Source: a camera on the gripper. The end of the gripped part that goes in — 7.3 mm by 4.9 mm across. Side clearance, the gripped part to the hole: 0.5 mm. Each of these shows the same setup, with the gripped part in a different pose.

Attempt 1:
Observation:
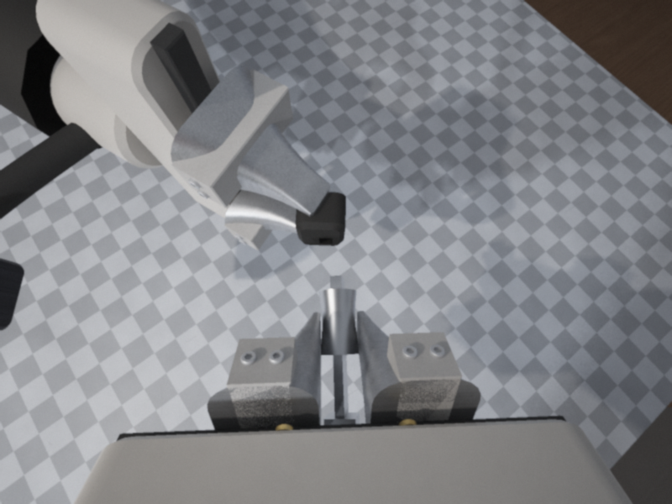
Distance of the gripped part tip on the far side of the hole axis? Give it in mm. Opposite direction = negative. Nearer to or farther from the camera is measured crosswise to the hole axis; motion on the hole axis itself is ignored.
0
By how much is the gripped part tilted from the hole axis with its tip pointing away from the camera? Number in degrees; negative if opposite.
0
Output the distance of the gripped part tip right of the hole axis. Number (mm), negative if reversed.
6
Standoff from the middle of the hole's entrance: 16 mm

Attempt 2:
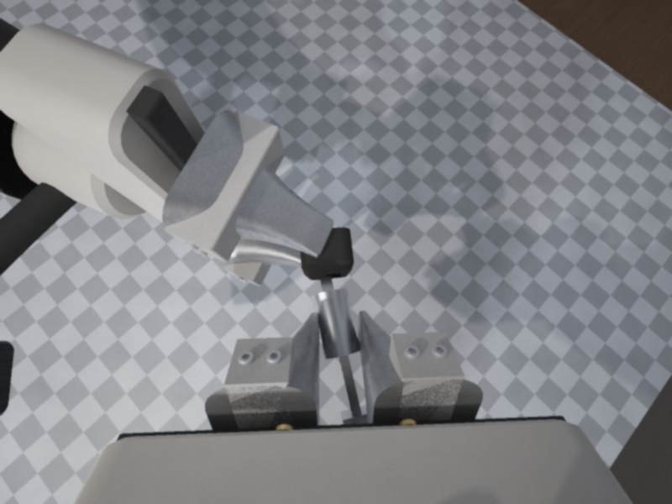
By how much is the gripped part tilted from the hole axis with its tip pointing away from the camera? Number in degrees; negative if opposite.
-3
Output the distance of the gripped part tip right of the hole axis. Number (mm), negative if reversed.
-4
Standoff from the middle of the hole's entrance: 1 mm

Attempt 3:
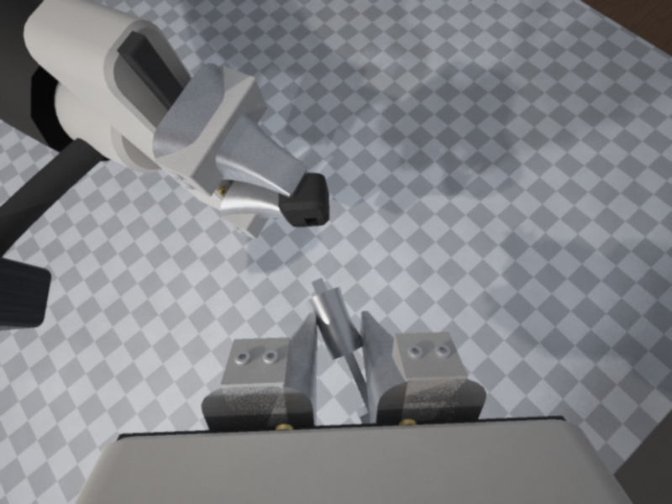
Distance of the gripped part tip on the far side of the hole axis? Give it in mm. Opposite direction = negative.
-6
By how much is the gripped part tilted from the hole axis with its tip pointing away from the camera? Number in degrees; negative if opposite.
-3
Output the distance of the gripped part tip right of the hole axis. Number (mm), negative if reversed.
2
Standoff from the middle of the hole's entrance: 30 mm

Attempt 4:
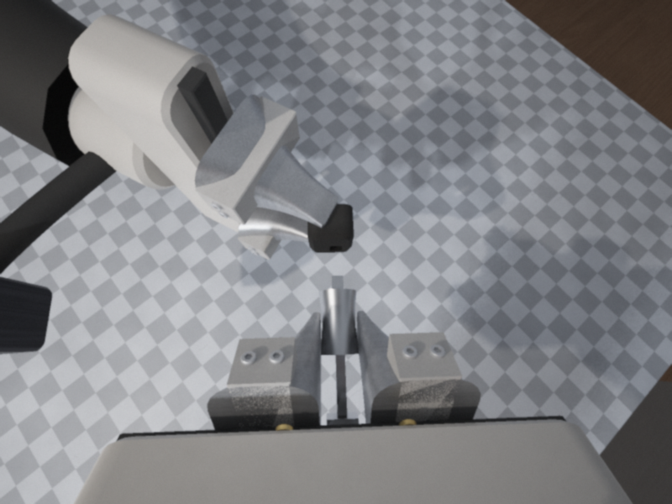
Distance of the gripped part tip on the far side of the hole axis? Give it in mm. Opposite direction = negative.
-12
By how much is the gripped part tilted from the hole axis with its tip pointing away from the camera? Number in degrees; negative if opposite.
0
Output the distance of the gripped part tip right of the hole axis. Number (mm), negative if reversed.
0
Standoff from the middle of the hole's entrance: 17 mm
